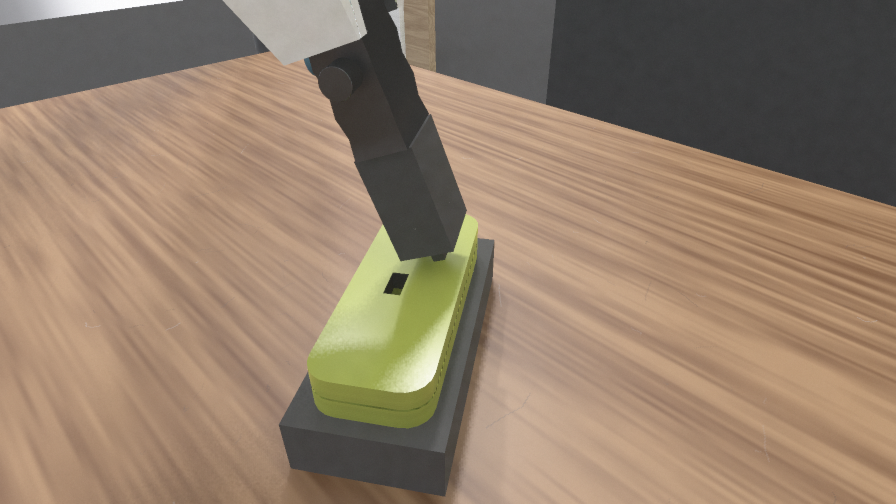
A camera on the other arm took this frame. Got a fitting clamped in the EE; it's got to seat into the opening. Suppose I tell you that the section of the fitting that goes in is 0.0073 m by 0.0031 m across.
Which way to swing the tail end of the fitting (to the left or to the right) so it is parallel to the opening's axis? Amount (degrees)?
right, 18.9°

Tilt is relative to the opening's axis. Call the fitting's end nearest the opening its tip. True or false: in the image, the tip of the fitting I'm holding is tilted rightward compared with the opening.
True

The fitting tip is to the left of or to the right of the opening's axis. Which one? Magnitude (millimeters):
right, 11.5 mm
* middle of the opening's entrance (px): x=396, y=283

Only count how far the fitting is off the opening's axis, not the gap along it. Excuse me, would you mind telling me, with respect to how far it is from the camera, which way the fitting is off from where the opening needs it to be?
Too far from the camera
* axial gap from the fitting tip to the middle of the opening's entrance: 2.0 mm
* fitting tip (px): x=442, y=252

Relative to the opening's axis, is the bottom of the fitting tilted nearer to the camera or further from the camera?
nearer

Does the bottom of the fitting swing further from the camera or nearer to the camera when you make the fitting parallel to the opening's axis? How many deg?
further, 4.3°

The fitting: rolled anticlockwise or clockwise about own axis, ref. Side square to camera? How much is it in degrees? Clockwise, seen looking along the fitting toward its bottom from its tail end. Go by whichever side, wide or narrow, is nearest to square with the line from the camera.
clockwise, 23.9°
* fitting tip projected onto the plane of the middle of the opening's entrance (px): x=442, y=259
